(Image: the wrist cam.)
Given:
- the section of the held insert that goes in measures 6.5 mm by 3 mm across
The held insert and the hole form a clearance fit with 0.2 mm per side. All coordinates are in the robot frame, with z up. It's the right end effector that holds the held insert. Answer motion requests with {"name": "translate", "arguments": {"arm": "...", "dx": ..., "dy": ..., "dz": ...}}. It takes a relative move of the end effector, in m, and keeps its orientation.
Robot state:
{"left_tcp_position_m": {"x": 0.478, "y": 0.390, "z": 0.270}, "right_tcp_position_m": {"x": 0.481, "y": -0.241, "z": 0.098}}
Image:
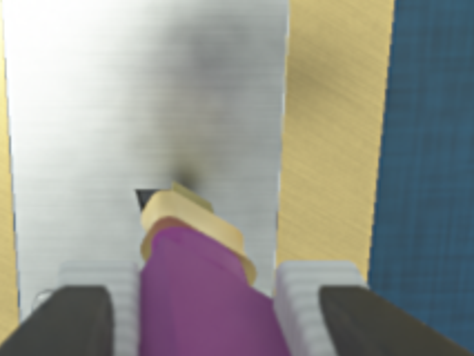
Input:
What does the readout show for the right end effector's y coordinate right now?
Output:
-0.241 m
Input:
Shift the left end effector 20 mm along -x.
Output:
{"name": "translate", "arguments": {"arm": "left", "dx": -0.020, "dy": 0.000, "dz": 0.000}}
